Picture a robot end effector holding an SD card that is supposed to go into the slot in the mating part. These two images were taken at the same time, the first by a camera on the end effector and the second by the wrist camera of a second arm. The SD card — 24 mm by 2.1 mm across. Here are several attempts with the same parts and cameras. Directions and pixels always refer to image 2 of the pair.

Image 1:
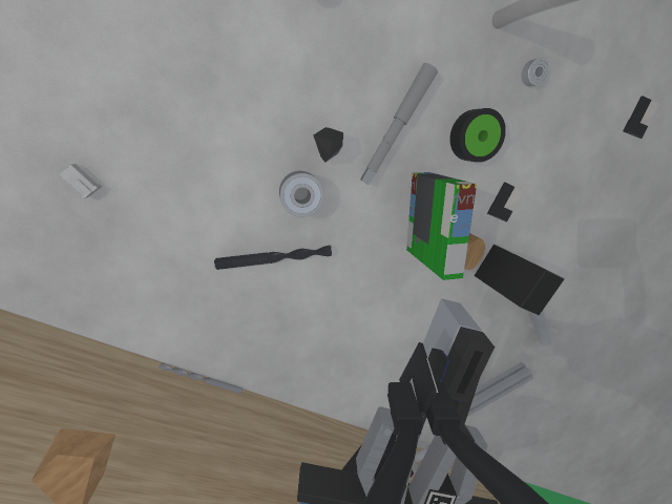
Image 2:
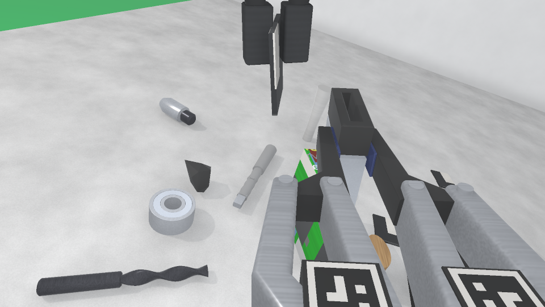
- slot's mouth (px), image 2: [351, 105]
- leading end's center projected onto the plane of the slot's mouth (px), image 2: [277, 102]

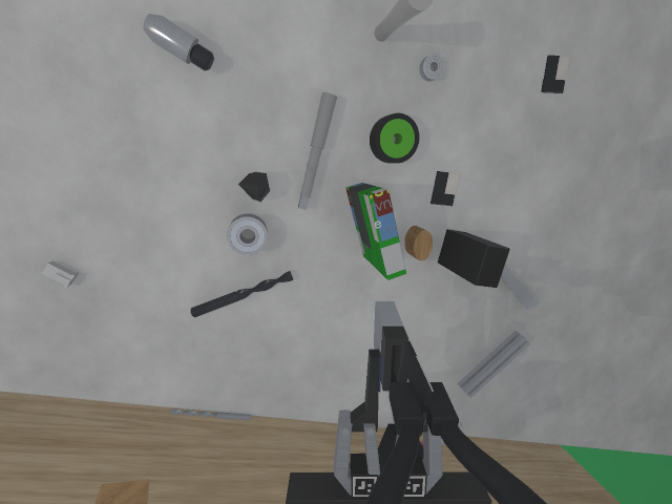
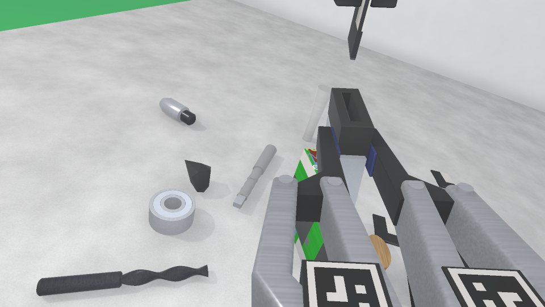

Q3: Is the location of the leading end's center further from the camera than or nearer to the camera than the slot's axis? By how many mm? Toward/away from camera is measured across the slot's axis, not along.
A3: 16 mm further
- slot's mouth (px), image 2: [351, 105]
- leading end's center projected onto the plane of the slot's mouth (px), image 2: [344, 88]
